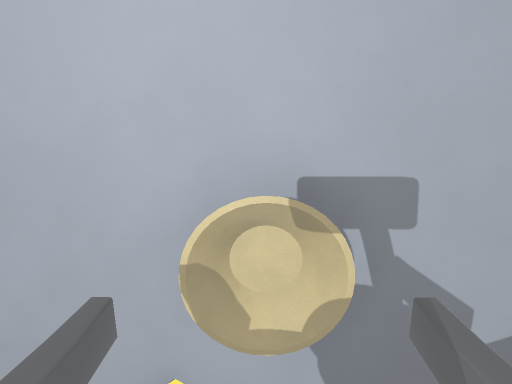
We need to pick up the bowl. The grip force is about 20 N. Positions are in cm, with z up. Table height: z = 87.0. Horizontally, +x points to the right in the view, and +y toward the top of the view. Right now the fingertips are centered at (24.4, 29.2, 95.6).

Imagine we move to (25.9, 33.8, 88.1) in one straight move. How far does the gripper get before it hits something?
All the way

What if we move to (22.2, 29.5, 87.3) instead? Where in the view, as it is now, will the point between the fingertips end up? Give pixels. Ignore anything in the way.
(224, 224)

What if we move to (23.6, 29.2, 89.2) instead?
(246, 241)

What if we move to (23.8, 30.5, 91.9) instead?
(249, 237)

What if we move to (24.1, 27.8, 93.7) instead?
(256, 319)

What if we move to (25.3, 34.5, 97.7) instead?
(304, 171)

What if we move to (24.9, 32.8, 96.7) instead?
(283, 226)

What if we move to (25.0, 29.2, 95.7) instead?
(281, 322)
